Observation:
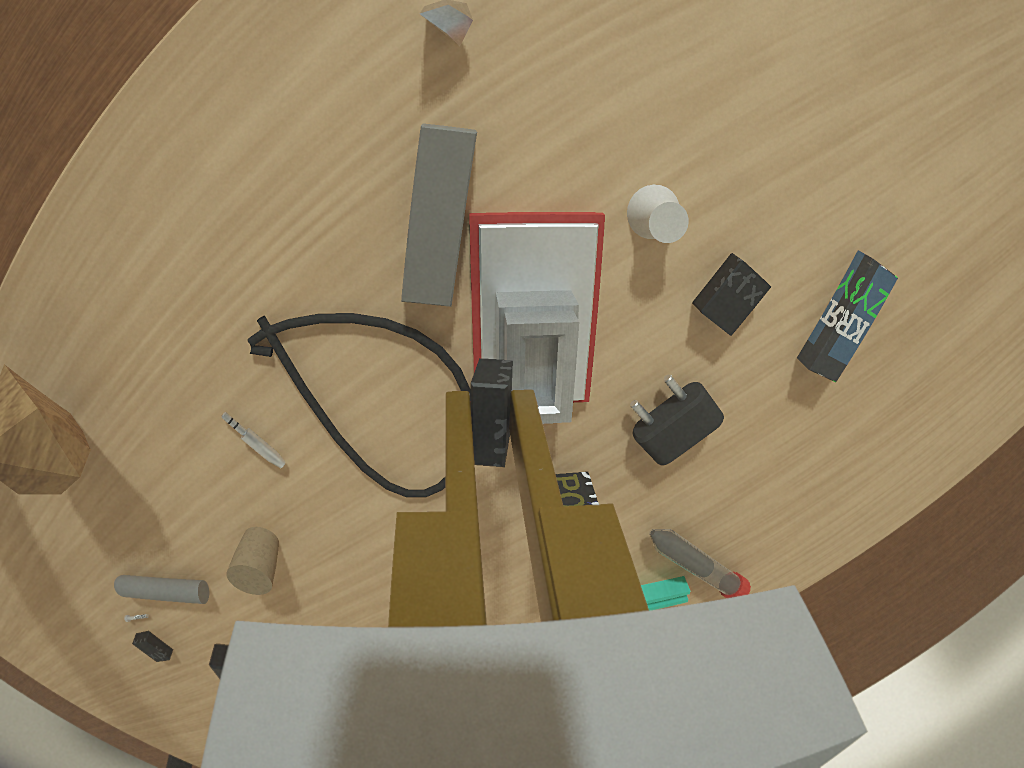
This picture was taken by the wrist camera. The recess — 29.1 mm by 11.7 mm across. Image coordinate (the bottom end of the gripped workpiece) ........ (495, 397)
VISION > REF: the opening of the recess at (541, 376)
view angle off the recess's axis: 32 degrees
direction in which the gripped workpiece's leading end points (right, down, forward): [0.09, -0.42, 0.90]
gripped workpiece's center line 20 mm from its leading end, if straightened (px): (500, 433)

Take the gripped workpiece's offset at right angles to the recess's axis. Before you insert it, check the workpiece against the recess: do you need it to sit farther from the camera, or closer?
Farther

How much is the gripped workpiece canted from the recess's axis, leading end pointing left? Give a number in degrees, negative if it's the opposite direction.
-8

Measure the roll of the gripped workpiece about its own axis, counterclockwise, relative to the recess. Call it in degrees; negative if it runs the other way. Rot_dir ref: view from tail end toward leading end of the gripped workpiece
-2
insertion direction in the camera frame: [-0.09, -0.54, 0.84]
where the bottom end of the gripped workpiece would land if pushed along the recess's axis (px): (492, 376)
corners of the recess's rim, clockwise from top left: (526, 341), (559, 339), (555, 408), (524, 410)
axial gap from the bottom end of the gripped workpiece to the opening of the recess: 13.9 mm

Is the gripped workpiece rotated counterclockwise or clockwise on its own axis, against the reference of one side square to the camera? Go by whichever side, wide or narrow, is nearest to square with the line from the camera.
counterclockwise

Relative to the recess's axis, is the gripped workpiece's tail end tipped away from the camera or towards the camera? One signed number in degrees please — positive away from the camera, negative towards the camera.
-10
